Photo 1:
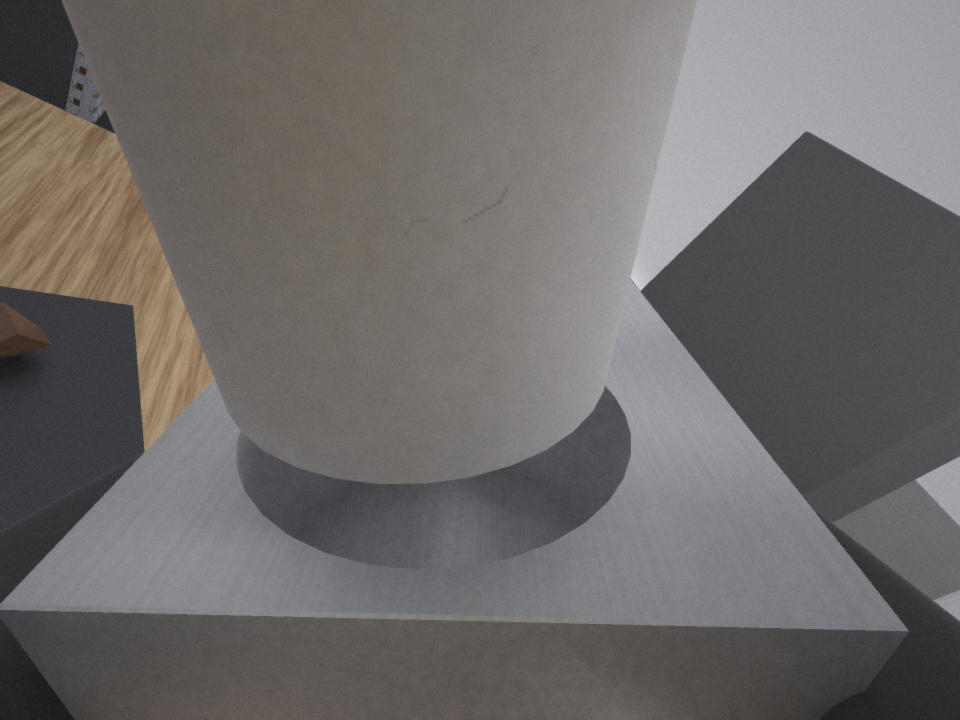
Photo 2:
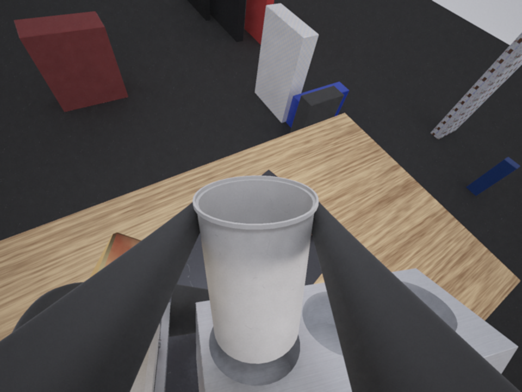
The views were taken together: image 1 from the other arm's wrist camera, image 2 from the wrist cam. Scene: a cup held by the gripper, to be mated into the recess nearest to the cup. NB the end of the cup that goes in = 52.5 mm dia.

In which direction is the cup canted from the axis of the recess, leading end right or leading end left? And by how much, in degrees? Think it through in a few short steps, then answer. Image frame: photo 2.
Leading end at (256, 322)
50 mm back along its center line: (256, 255)
If it were straight, that would be at (263, 255)
The difference has a component of 7.1 px left
At about 1.81 px/mm, that's 7.1 / 1.81 = 3.9 mm
Its back end leans asin(3.9 / 50) = 4° that way, so its leading end points right
So: Right, 4°

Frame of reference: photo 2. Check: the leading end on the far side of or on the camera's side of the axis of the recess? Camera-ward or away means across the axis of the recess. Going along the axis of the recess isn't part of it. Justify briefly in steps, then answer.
Photo 2: leading end at (256, 322), recess at (255, 338)
Photo 1: leading end at (421, 345), recess at (439, 409)
Let g be the gap along the axis, d the offset away from photo 2's camera, and s the offset to the right in photo 2
s ≈ -0.1 mm
In photo 2 it looks 8.7 mm out along the axis: 0.64 g + 0.77 d = 8.7
In photo 1 it looks -2.4 mm across the axis (right is positive): -0.9 d + 0.44 s = -2.4
Solving: g = 10.4 mm, d = 2.6 mm
So: Far side

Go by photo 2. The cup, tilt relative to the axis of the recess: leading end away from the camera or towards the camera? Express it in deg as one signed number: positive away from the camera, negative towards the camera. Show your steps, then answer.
Leading end at (256, 322)
50 mm back along its center line: (256, 255)
If it were straight, that would be at (263, 255)
The difference has a component of 1.0 px towards the camera
At about 1.06 px/mm, that's 1.0 / 1.06 = 0.9 mm
Its back end leans asin(0.9 / 50) = 1° that way, so its leading end points away from the camera
So: +1
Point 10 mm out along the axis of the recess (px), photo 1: (438, 351)
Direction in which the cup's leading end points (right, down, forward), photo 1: [-0.01, 0.84, 0.55]
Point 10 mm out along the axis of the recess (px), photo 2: (256, 326)
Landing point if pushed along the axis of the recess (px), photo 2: (255, 334)
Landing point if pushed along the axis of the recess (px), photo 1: (424, 406)

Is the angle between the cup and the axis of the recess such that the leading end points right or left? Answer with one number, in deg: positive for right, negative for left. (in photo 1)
+1
